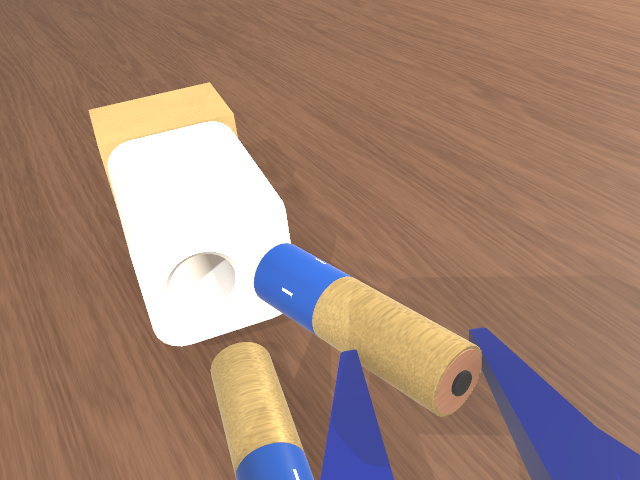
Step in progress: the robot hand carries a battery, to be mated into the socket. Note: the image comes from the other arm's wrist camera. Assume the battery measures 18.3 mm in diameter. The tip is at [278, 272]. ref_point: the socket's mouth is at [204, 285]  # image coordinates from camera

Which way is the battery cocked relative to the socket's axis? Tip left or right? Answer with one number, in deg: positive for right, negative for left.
-21
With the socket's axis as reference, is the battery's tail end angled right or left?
Right
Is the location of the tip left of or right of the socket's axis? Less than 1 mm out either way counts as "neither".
Right
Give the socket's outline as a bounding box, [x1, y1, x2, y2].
[171, 256, 236, 313]
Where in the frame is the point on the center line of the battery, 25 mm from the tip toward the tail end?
[338, 308]
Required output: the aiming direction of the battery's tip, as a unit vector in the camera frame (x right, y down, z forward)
[-0.67, -0.35, 0.65]
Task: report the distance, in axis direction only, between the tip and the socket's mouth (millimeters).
3.3
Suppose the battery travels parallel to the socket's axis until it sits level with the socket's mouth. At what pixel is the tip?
[274, 266]
